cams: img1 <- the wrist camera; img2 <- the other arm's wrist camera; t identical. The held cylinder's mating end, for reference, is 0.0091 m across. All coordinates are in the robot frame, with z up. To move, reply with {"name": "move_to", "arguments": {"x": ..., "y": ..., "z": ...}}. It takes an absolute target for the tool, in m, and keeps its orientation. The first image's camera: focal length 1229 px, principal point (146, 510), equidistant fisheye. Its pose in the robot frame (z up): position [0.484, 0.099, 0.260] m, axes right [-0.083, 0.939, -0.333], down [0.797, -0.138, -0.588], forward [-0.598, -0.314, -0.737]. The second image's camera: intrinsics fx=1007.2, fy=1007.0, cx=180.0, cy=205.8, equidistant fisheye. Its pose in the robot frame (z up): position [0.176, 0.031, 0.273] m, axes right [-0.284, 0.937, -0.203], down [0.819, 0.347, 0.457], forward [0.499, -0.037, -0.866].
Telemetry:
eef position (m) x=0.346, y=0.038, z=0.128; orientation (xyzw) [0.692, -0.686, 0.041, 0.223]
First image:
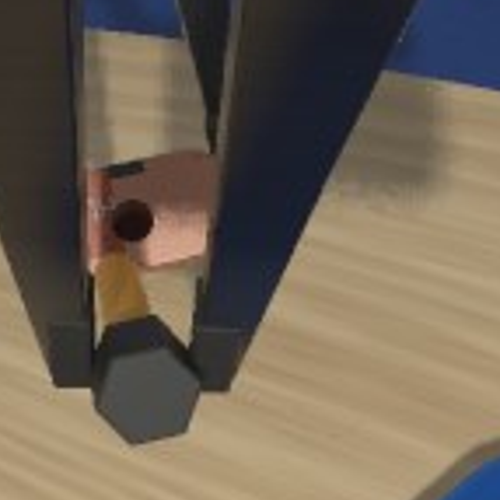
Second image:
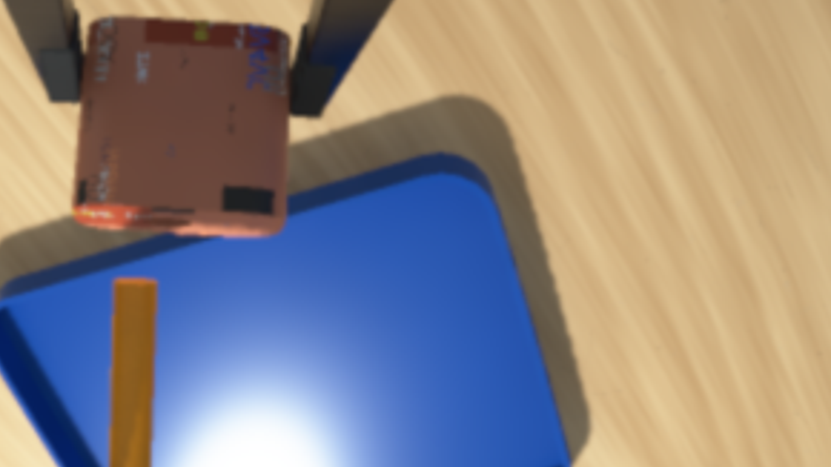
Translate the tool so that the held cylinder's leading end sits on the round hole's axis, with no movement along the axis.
{"name": "move_to", "arguments": {"x": 0.337, "y": 0.043, "z": 0.135}}
